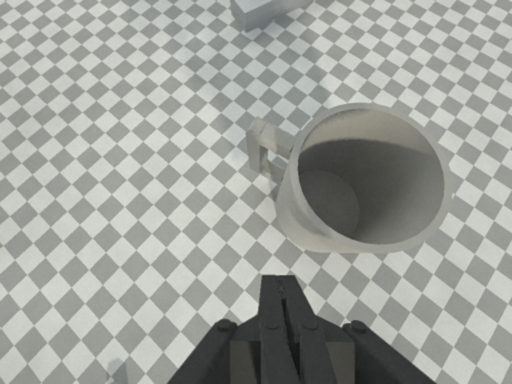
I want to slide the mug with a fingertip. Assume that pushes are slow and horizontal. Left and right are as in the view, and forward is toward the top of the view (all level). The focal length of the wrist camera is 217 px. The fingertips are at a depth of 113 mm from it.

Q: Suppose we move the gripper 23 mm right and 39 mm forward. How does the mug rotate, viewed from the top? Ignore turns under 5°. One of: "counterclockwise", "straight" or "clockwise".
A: straight
